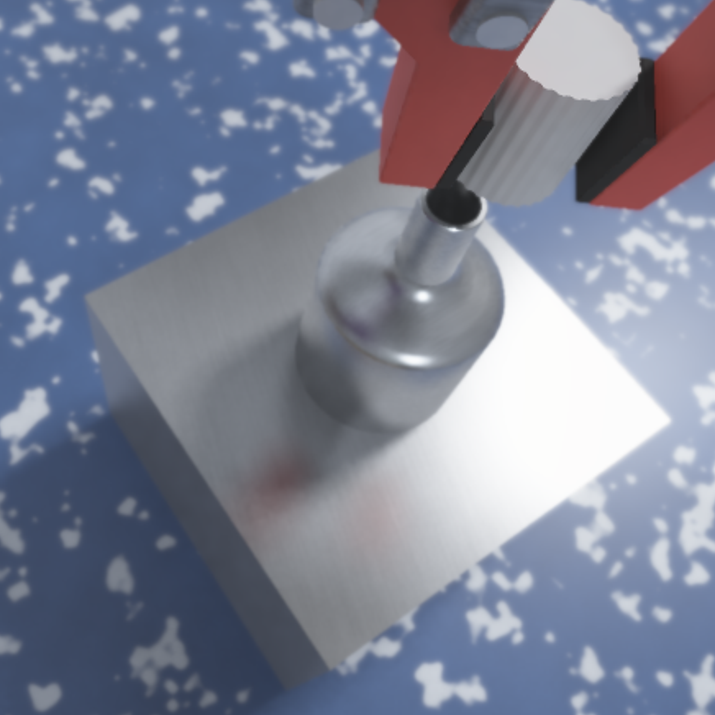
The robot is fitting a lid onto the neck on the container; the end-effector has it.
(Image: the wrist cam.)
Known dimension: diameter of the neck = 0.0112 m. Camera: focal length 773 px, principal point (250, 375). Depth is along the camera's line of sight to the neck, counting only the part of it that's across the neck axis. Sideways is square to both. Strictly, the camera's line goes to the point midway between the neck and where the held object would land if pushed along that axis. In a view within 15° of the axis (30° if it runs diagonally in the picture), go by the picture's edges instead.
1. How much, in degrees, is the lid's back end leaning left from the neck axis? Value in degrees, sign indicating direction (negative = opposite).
-3
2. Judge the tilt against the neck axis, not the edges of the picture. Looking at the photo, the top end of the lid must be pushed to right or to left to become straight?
left
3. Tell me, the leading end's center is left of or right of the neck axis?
Right
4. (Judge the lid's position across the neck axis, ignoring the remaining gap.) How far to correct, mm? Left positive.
3 mm
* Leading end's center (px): (502, 157)
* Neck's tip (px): (453, 201)
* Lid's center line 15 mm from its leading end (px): (551, 78)
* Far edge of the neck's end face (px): (466, 178)
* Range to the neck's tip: 13.0 cm
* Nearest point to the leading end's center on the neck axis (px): (479, 150)
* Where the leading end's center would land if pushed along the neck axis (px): (474, 207)
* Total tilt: 3°
